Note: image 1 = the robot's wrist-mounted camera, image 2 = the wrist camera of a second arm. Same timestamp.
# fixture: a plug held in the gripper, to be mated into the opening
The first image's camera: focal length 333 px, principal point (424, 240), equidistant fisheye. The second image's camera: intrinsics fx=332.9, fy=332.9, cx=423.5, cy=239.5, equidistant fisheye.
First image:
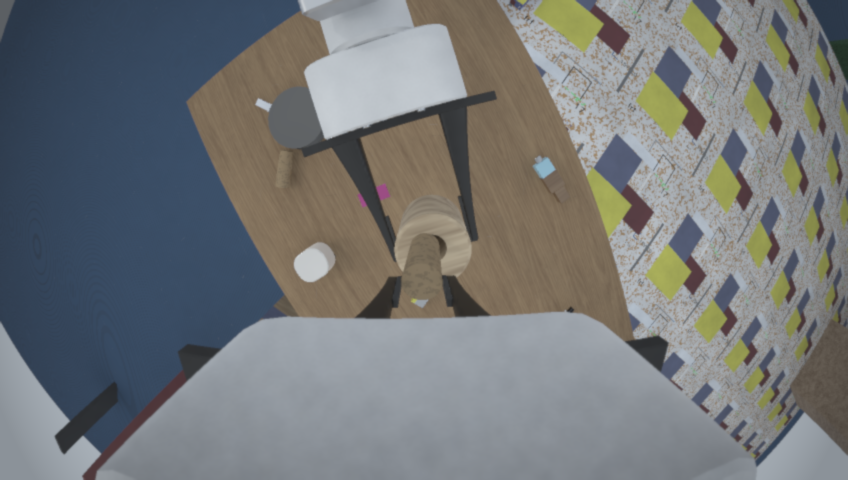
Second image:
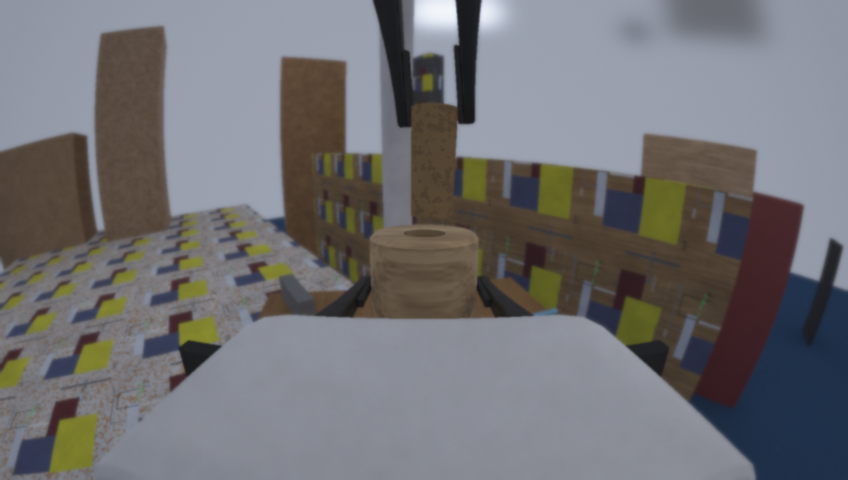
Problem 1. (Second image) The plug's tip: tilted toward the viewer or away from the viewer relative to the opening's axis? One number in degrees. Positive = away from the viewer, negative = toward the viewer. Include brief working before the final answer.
If it were straight, the plug would be seen about 83° from end-on
It's seen about 83° from end-on
Its back end leans 83 - 83 = 0°
=> 0

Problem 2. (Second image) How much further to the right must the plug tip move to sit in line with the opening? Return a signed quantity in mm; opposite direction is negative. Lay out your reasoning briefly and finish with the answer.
Tip at (431, 215), opening at (424, 233)
Gap along the axis ≈ 8.3 mm
Pushed straight in, it lands at (431, 235)
Its miss has a component of 6.8 px to the right
Scale that way ≈ 2.31 px/mm
Offset = 6.8 / 2.31 = 2.9 mm
=> -2.9

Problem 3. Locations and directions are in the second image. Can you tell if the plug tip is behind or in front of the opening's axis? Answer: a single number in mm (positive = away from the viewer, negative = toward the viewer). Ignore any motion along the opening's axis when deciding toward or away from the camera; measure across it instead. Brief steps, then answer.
The second image: tip at (431, 215), opening at (424, 233)
The first image: tip at (424, 246), opening at (431, 248)
Let g be the gap along the axis, d the offset away from the second image's camera, and s the offset to the right in the second image
s ≈ 2.9 mm
In the second image it looks 7.2 mm out along the axis: 0.98 g + 0.18 d = 7.2
In the first image it looks -1.5 mm out along the axis: 0.35 g + 0.91 d + 0.21 s = -1.5
Solving: g = 8.4 mm, d = -5.5 mm
=> -5.5
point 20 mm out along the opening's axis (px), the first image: (432, 261)
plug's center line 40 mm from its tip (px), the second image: (434, 120)
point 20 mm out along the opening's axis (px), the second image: (424, 187)
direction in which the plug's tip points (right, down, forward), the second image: [-0.03, 0.98, 0.19]
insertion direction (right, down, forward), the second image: [0.00, 0.98, 0.20]
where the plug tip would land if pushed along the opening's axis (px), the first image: (425, 241)
